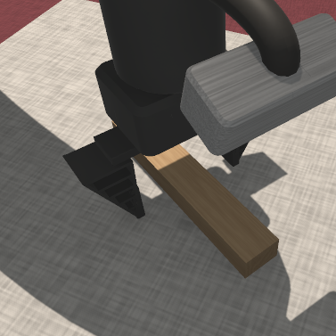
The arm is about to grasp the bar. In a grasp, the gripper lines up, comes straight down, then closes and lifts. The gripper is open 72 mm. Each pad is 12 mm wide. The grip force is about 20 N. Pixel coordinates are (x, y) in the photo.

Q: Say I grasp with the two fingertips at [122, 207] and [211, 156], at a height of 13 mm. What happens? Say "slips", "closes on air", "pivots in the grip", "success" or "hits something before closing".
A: success
